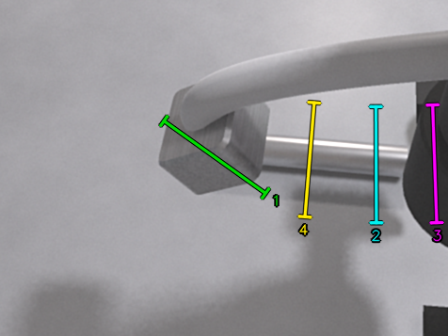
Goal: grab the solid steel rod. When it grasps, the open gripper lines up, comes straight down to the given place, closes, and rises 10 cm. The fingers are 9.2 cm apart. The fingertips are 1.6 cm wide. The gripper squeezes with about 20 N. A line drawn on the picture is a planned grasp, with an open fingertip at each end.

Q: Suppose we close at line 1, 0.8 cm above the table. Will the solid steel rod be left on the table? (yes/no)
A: yes
